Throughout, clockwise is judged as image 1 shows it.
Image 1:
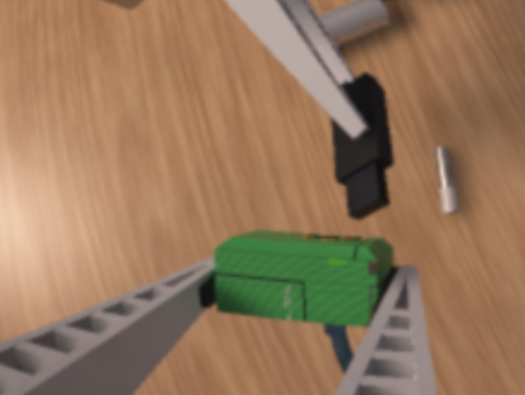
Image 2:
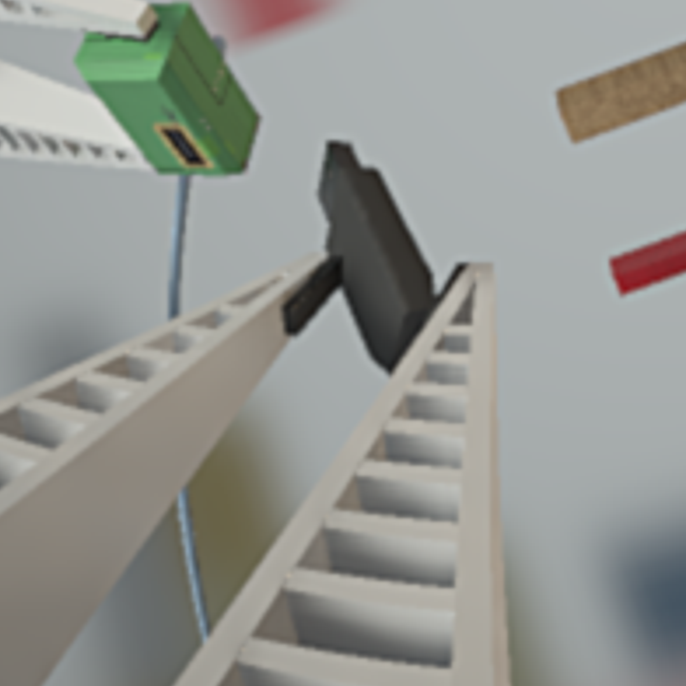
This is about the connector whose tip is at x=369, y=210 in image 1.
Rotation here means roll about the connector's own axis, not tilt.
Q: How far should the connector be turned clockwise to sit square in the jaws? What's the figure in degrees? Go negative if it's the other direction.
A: +22
